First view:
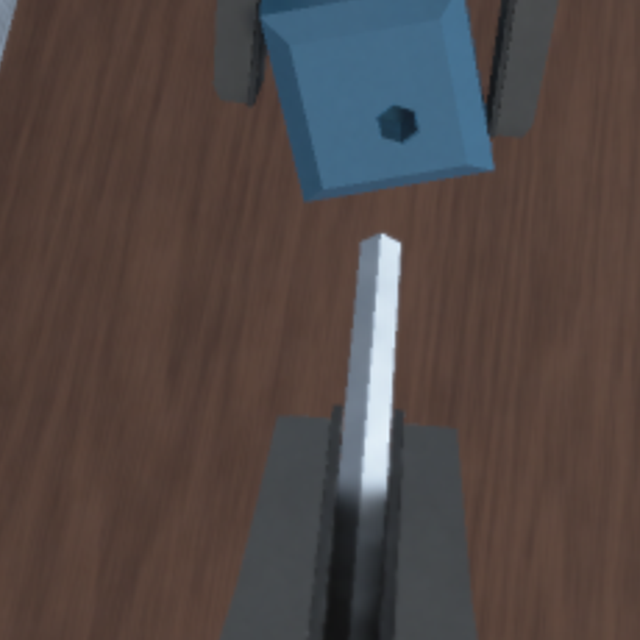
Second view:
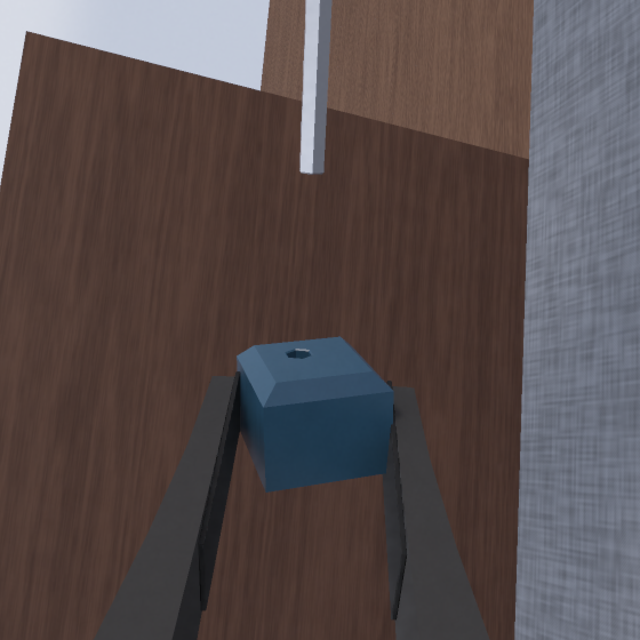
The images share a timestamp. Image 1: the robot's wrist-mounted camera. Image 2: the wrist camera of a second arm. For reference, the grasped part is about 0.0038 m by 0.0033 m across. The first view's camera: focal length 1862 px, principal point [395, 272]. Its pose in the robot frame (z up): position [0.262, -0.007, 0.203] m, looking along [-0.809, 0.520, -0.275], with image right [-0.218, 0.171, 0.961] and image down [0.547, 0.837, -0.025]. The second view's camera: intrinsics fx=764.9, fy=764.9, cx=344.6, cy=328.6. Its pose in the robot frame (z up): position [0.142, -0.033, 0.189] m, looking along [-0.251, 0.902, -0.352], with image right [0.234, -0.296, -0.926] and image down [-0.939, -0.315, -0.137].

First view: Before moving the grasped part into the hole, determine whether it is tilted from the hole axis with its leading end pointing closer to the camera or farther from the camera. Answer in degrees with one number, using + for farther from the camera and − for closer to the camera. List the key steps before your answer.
If it were straight, the grasped part would be seen about 31° from end-on
It's seen about 30° from end-on
Its back end leans 31 - 30 = 1° closer to the camera, so its leading end points farther from the camera
Answer: 1
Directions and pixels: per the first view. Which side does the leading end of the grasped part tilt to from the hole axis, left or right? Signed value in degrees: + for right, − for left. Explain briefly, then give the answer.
Leading end at [380, 251]
30 mm back along its center line: [364, 464]
If it were straight, that would be at [385, 471]
The difference has a component of 20.9 px left
At about 14.28 px/mm, that's 20.9 / 14.28 = 1.5 mm
Its back end leans asin(1.5 / 30) = 3° that way, so its leading end points right
Answer: 3
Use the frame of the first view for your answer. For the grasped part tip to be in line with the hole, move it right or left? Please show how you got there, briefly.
Leading end at [380, 251], hole at [397, 125]
Gap along the axis ≈ 28.3 mm
Pushed straight in, it lands at [377, 100]
Its miss has a component of 19.4 px left
Scale that way ≈ 10.29 px/mm
Offset = 19.4 / 10.29 = 1.9 mm
Answer: Right
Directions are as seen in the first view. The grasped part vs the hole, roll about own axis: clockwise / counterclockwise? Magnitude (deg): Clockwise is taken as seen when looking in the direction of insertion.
Clockwise, 12°
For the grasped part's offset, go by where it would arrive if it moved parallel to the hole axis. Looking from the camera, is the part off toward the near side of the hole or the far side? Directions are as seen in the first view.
Near side
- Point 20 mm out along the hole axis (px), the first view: [401, 228]
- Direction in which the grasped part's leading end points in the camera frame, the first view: [0.03, -0.51, 0.86]
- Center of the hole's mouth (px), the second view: [299, 353]
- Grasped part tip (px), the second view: [311, 172]
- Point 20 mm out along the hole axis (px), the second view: [297, 227]
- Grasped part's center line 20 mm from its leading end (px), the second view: [318, 20]
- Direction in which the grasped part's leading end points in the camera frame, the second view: [-0.06, 0.94, 0.34]
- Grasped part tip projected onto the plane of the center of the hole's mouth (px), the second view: [313, 359]
